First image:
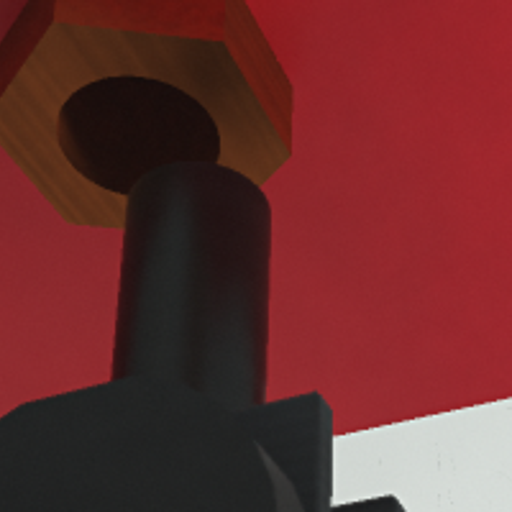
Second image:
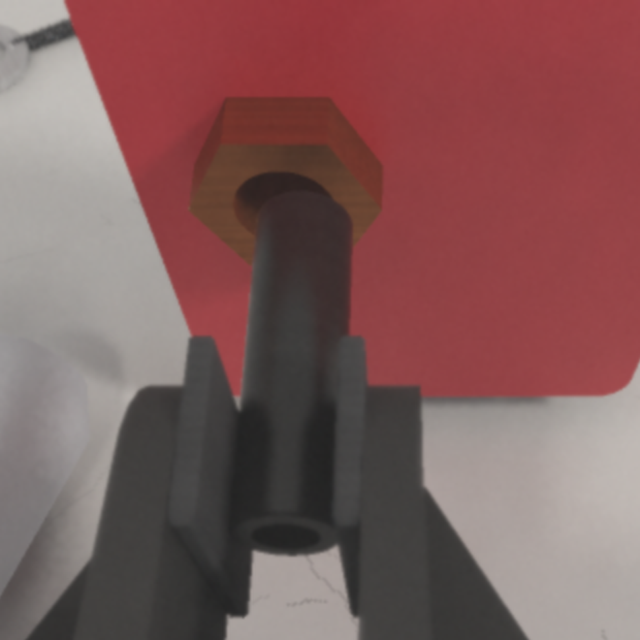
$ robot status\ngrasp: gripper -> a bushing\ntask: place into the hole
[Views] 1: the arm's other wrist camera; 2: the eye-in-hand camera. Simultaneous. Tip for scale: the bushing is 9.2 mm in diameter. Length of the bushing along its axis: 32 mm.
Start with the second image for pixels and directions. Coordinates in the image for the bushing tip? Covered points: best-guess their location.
(305, 226)

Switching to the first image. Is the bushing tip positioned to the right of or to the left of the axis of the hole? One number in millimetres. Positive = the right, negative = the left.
+4

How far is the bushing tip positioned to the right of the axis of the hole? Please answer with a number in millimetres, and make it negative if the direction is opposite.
+4

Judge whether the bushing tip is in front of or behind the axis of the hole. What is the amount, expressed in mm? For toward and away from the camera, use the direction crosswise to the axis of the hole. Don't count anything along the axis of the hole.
0 mm

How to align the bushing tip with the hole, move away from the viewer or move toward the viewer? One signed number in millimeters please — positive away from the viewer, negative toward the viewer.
0

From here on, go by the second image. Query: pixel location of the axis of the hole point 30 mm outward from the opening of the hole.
(265, 476)

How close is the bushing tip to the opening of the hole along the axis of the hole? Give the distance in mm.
5 mm

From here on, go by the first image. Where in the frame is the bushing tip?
(199, 214)

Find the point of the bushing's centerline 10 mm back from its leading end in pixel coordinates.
(191, 343)

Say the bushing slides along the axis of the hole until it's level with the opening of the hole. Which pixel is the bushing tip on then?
(202, 154)

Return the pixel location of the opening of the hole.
(139, 140)

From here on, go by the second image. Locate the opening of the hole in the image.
(285, 210)

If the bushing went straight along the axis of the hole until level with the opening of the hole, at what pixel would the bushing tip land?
(307, 186)

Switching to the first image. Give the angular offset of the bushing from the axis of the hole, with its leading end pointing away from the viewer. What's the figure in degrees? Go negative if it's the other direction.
0

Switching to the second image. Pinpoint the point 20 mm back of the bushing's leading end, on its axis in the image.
(294, 407)

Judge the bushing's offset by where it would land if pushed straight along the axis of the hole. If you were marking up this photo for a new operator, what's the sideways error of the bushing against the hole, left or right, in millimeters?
Right, 2 mm

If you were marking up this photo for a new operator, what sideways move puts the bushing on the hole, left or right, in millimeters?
Left, 2 mm
